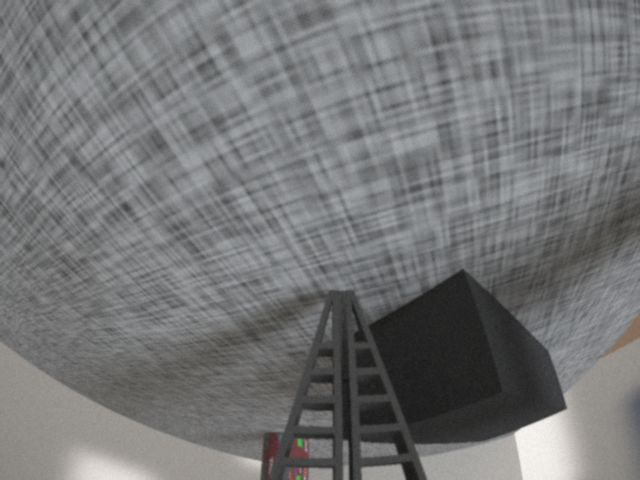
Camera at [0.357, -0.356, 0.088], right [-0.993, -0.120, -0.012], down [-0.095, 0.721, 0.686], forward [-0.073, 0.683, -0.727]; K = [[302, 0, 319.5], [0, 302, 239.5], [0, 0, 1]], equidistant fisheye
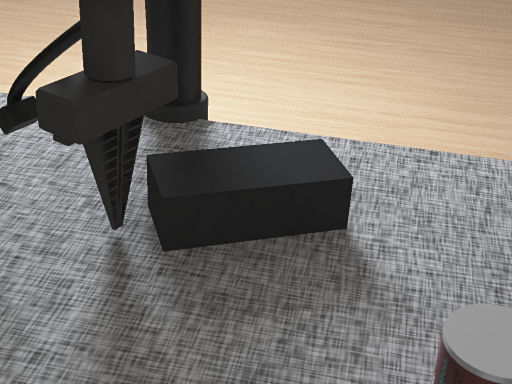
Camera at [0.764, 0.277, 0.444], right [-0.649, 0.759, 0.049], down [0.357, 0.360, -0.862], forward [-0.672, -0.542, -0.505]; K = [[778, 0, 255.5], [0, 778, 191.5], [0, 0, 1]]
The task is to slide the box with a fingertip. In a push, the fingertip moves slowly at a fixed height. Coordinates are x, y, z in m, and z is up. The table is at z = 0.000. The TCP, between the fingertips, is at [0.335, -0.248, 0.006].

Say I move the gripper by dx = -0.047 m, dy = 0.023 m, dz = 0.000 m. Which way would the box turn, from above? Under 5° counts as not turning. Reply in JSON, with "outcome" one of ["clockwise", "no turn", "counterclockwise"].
{"outcome": "no turn"}

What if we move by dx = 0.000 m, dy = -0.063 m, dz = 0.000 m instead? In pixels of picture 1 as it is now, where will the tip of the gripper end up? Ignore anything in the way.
[374, 172]
